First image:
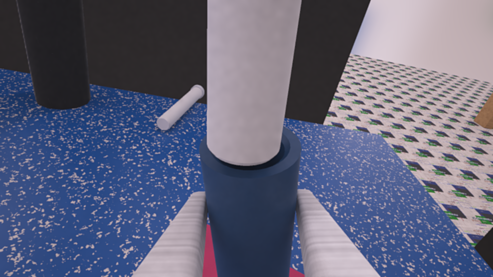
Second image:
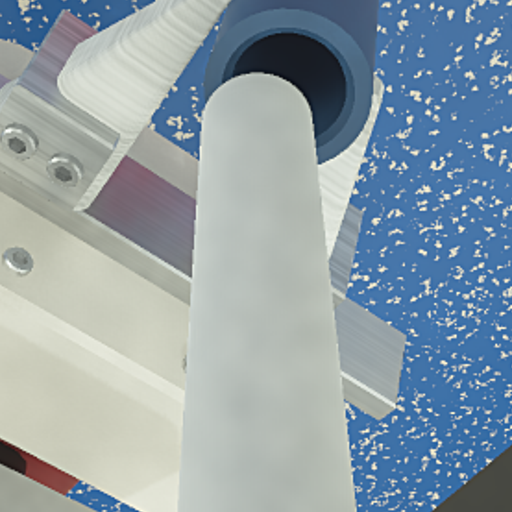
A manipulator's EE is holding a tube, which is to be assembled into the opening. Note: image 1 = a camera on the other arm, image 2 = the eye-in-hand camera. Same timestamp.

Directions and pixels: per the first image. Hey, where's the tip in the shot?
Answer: (243, 147)

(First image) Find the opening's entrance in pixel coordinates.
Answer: (250, 144)

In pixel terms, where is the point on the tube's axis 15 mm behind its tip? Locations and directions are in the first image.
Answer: (248, 74)

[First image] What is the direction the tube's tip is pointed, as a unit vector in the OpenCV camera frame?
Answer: [-0.07, 0.87, 0.48]

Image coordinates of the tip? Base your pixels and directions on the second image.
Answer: (257, 122)

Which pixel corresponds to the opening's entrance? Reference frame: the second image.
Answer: (287, 93)

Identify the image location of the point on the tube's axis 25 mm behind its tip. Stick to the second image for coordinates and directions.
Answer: (259, 223)

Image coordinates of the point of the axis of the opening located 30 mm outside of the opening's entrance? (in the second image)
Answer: (263, 214)

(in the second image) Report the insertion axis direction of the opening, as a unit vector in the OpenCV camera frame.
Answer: [0.12, -0.66, 0.74]

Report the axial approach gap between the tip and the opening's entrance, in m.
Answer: 0.003

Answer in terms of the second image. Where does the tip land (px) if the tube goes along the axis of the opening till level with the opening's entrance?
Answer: (259, 113)

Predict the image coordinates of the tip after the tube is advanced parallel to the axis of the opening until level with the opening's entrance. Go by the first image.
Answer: (243, 157)

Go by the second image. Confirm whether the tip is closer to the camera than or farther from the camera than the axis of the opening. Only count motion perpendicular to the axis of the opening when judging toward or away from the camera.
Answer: farther

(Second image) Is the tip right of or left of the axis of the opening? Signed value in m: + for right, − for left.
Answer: -0.003

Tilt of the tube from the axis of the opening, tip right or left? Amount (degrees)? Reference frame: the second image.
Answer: 7 deg left

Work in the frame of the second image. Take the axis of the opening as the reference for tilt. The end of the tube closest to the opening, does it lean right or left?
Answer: It leans left.

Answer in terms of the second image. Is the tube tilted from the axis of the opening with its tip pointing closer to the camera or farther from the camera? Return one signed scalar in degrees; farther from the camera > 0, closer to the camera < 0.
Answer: 2

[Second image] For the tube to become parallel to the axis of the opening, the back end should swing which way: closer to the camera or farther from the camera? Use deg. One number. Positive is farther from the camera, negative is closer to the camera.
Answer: 2
